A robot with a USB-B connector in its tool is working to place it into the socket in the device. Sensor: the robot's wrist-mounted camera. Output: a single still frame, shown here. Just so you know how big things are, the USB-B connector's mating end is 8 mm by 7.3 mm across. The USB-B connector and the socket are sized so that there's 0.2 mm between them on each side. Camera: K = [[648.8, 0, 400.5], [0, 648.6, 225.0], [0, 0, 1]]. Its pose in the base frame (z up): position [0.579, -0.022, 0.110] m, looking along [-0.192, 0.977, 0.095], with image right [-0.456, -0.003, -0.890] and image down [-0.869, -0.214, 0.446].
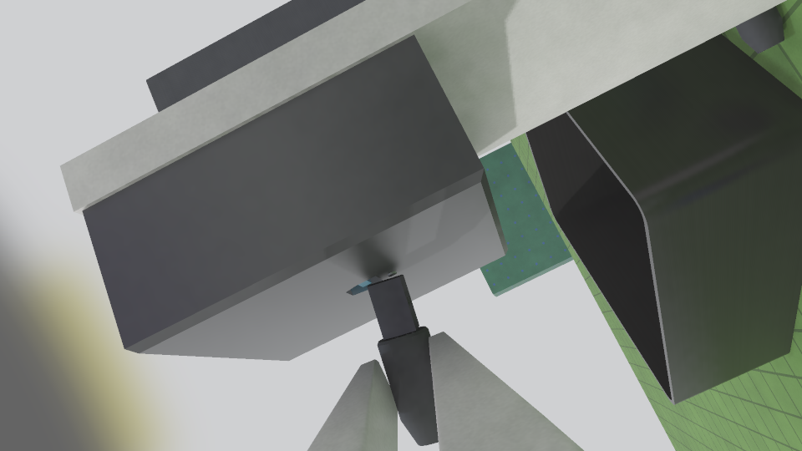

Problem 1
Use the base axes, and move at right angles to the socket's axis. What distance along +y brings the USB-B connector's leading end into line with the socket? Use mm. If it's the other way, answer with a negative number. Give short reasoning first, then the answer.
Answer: Move right ≈ -4.5 mm, along [-0.08, 0.15, -0.98]
Move to the far side ≈ 3.1 mm, along [-0.46, 0.87, 0.17]
y: -4.5 × 0.15 + 3.1 × 0.87 = 2.0 mm
Answer: 2.0

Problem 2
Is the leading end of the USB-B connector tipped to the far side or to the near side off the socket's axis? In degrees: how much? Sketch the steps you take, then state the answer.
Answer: If it were straight, the USB-B connector would be seen about 77° from end-on
It's seen about 91° from end-on
Its tail end leans 91 - 77 = 14° to the far side, so its leading end points to the near side
Answer: Near side, 14°

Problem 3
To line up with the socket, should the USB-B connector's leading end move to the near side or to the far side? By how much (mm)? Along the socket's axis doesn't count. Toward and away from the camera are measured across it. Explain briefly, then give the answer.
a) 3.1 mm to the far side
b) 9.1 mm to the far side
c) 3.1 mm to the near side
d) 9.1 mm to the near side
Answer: Leading end at [384, 279], socket at [364, 286]
Gap along the axis ≈ 1.2 mm
Pushed straight in, it lands at [382, 274]
Its miss has a component of 3.3 px to the near side
Scale that way ≈ 1.07 px/mm
Offset = 3.3 / 1.07 = 3.1 mm
Answer: a

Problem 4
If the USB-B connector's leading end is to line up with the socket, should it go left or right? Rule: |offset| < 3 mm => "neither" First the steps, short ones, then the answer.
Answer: Leading end at [384, 279], socket at [364, 286]
Gap along the axis ≈ 1.2 mm
Pushed straight in, it lands at [382, 274]
Its miss has a component of 21.0 px right
Scale that way ≈ 4.65 px/mm
Offset = 21.0 / 4.65 = 4.5 mm
Answer: Left

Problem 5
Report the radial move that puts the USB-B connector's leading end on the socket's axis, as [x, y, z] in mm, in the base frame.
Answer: [-1.0, 2.0, 5.0]

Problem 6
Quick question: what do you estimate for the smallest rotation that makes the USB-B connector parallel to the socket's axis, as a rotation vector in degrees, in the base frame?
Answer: [4, -8, 12]

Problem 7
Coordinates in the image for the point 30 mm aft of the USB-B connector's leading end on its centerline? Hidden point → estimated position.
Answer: [427, 416]

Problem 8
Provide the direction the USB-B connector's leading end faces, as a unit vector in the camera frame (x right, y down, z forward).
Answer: [-0.30, -0.95, 0.06]

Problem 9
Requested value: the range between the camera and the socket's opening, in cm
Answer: 14.2 cm

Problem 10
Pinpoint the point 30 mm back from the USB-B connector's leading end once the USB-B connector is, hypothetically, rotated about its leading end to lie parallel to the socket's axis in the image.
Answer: [444, 413]

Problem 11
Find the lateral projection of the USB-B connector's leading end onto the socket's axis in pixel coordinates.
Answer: [367, 291]

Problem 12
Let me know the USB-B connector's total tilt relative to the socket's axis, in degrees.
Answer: 15°
